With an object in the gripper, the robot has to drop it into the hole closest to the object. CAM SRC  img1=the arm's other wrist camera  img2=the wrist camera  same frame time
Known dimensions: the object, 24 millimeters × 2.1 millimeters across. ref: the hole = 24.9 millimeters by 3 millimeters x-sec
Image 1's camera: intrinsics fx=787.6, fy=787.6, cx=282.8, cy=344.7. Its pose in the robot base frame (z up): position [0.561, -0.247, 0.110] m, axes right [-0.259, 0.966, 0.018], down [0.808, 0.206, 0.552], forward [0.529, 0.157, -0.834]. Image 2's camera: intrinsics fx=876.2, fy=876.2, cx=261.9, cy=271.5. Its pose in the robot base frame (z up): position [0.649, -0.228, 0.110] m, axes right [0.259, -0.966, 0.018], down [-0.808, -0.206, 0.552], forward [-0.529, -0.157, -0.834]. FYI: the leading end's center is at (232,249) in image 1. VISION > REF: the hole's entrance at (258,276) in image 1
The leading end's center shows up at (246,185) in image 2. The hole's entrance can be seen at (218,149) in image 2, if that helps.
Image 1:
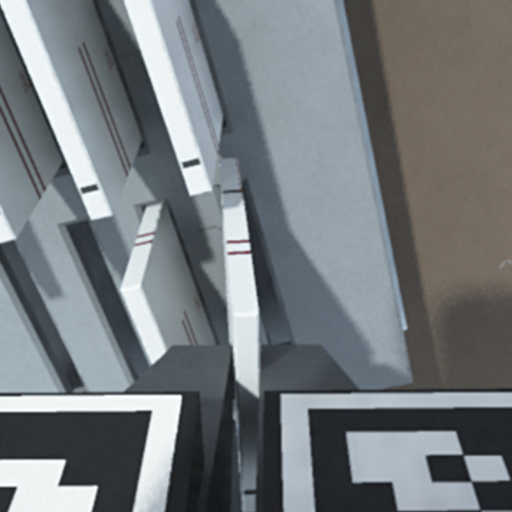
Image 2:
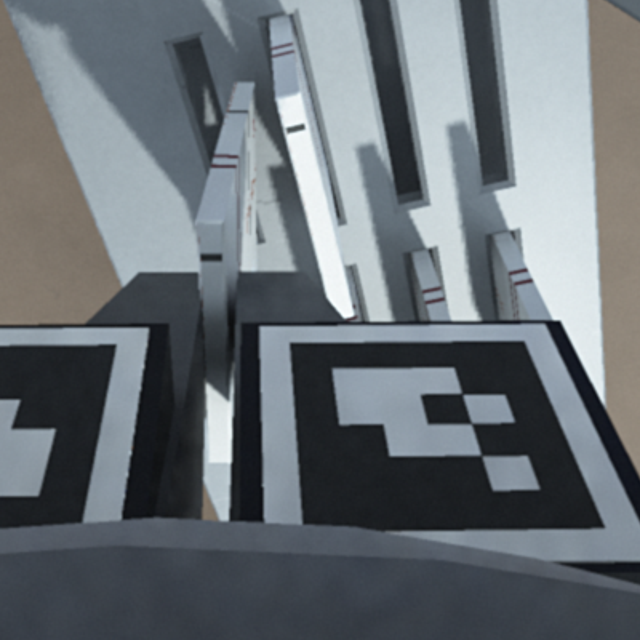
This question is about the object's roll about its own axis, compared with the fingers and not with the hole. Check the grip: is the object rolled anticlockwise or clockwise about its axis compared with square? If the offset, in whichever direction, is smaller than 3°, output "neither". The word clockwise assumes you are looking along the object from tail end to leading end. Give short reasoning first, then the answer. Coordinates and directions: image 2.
Across its leading end, its midline runs from (237,185) to (256,185)
Square in the fingers, that would run from (237,185) to (256,185)
So it's rolled about 0°
So: neither

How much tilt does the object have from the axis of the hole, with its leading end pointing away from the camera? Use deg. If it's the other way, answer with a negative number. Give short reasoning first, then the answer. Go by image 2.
If it were straight, the object would be seen about 28° from end-on
It's seen about 25° from end-on
Its tail end leans 28 - 25 = 3° nearer to the camera, so its leading end points further from the camera
So: 3

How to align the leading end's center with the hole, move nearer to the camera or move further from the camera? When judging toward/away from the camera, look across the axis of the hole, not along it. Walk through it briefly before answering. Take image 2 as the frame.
Image 2: leading end at (246,185), hole at (218,149)
Image 1: leading end at (232,249), hole at (258,276)
Let g be the gap along the axis, d the offset away from image 2's camera, and s the offset to the right in image 2
s ≈ 3.2 mm
In image 2 it looks 3.9 mm out along the axis: 0.43 g + 0.9 d - 0.03 s = 3.9
In image 1 it looks -3.2 mm out along the axis: 0.48 g - 0.88 d - 0.01 s = -3.2
Solving: g = 0.8 mm, d = 4.0 mm
So: nearer

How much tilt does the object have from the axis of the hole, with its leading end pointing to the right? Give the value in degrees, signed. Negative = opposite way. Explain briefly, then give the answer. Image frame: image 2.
Leading end at (246,185)
30 mm back along its center line: (217,338)
If it were straight, that would be at (247,353)
The difference has a component of 30.2 px to the left
At about 12.0 px/mm, that's 30.2 / 12.0 = 2.5 mm
Its tail end leans asin(2.5 / 30) = 5° that way, so its leading end points to the right
So: 5

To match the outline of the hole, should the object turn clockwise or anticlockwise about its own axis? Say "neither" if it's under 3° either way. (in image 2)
anticlockwise

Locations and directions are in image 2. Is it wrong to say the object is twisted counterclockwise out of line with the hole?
Yes
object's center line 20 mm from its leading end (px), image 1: (242,345)
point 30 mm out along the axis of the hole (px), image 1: (255,426)
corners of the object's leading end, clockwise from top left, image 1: (219,158), (237,157), (244,329), (228,330)
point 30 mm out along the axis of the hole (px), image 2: (209,308)
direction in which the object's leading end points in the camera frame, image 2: [0.06, -0.51, 0.86]
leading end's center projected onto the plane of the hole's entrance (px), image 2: (246,182)
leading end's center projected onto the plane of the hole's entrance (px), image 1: (233,246)

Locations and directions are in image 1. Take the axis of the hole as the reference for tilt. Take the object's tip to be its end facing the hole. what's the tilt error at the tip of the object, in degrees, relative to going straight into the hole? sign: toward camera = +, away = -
+3°
